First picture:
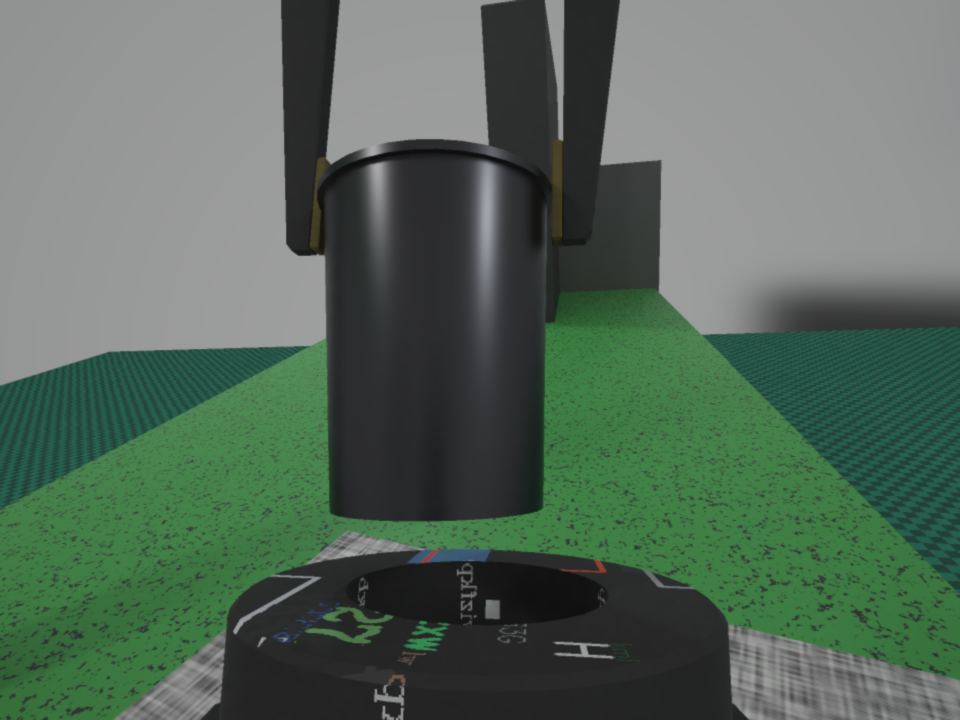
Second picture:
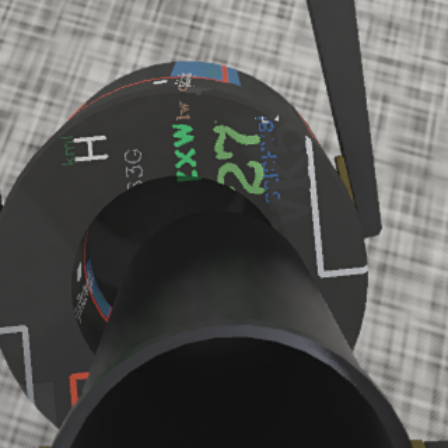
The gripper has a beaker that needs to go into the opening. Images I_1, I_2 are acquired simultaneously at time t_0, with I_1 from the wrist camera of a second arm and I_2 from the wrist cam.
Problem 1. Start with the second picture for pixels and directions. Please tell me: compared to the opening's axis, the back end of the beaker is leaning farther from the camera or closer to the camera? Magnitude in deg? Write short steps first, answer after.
Tip at (216,312)
30 mm back along its center line: (221,378)
If it were straight, that would be at (217,381)
The difference has a component of 2.8 px closer to the camera
At about 5.37 px/mm, that's 2.8 / 5.37 = 0.5 mm
Its back end leans asin(0.5 / 30) = 1° that way, so its tip points farther from the camera
Answer: 1° closer
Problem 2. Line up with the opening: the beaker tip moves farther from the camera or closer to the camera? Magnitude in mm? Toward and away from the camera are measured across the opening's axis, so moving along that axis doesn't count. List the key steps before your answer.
The second picture: tip at (216,312), opening at (180,285)
The first picture: tip at (437,507), opening at (476,585)
Let g be the gap along the axis, d the offset away from the second picture's camera, and s the offset to the right in the second picture
s ≈ 8.9 mm
In the second picture it looks 4.9 mm out along the axis: 0.37 g + 0.93 d - 0.05 s = 4.9
In the first picture it looks 15.7 mm out along the axis: 0.98 g + 0.21 d + 0.05 s = 15.7
Solving: g = 15.7 mm, d = -0.5 mm
Answer: 0.5 mm farther
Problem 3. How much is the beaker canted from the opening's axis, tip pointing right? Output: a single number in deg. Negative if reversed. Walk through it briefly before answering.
Tip at (216,312)
30 mm back along its center line: (221,378)
If it were straight, that would be at (217,381)
The difference has a component of 4.3 px right
At about 5.28 px/mm, that's 4.3 / 5.28 = 0.8 mm
Its back end leans asin(0.8 / 30) = 2° that way, so its tip points left
Answer: -2
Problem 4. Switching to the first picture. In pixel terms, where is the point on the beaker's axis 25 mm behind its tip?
(437,393)
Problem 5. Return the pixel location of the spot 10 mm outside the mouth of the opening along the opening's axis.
(477,536)
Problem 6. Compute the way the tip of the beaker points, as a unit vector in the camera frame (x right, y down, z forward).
[0.01, 0.99, -0.15]
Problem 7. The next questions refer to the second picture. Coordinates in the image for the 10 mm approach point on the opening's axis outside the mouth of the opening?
(178,302)
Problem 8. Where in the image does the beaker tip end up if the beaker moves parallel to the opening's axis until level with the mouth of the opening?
(216,284)
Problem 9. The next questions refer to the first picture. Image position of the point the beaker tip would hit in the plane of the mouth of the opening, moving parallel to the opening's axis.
(435,583)
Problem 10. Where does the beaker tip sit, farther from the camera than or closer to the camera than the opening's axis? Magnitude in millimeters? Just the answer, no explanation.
2.0 mm farther
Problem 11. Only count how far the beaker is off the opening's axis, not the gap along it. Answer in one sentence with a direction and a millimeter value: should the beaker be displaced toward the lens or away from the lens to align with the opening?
It should be displaced 2.0 mm toward the lens.
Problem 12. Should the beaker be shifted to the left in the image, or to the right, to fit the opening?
It should be shifted to the right.
